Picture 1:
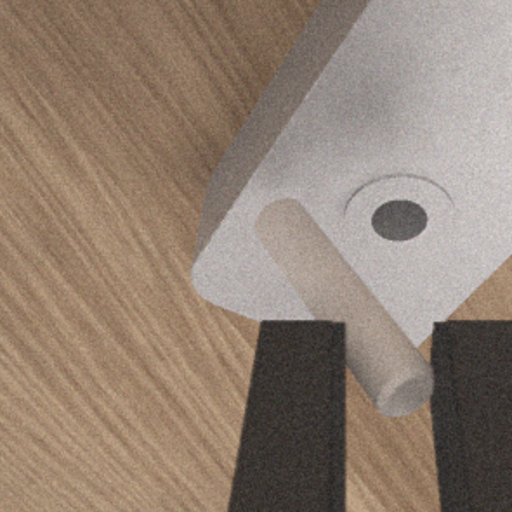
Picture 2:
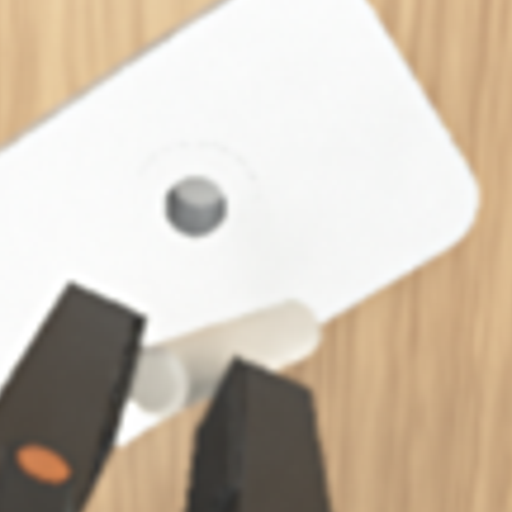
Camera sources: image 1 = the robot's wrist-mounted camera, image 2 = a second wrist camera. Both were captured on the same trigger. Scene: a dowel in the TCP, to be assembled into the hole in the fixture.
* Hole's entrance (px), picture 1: (399, 220)
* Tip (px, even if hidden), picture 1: (277, 218)
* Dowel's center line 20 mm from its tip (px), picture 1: (330, 289)
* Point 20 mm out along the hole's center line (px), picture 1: (405, 300)
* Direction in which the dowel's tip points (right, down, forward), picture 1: [-0.46, -0.54, 0.71]
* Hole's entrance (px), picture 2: (195, 207)
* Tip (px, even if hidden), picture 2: (295, 327)
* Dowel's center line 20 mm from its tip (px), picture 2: (237, 350)
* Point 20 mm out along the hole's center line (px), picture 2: (188, 242)
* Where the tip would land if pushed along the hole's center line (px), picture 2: (293, 309)
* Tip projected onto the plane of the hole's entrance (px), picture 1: (280, 185)
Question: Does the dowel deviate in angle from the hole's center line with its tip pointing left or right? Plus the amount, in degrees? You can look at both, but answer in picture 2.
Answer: 26 degrees right
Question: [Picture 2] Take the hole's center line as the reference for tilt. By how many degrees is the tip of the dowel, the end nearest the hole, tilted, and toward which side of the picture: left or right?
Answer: 26° to the right
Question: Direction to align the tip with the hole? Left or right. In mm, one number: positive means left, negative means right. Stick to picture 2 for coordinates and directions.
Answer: 16.0
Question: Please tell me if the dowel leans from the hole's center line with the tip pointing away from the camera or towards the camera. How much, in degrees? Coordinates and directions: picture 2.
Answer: 9 degrees away
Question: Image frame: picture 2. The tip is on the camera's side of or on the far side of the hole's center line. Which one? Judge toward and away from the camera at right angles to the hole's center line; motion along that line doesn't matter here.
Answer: Far side
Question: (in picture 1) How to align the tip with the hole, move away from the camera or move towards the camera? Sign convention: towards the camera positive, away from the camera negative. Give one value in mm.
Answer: -8.2
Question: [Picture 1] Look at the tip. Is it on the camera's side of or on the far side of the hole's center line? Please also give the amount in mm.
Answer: 8.2 mm to the camera's side
